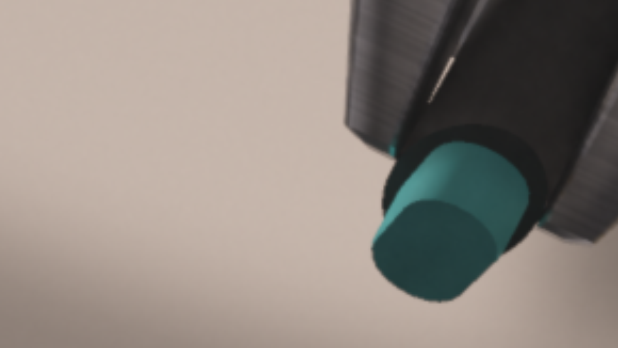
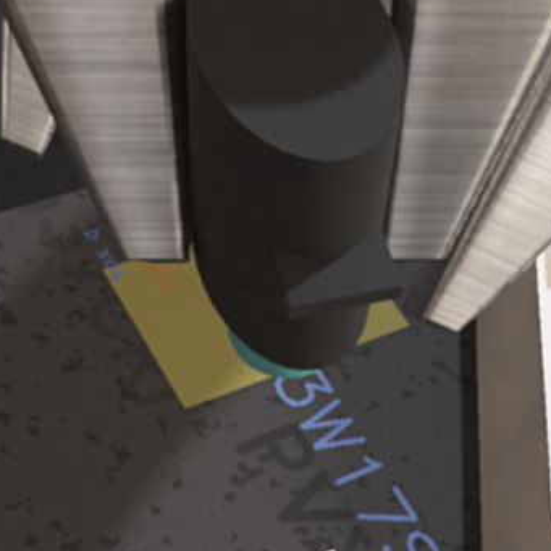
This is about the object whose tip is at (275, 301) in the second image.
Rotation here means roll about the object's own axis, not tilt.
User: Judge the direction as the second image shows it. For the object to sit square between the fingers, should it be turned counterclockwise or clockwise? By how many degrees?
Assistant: 13.1 deg clockwise
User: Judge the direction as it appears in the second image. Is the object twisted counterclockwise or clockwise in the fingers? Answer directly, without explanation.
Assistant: Counterclockwise
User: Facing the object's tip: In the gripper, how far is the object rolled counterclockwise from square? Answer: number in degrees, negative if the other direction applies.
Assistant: -13.1
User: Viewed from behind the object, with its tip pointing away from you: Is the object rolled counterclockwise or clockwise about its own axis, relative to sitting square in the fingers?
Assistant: Counterclockwise
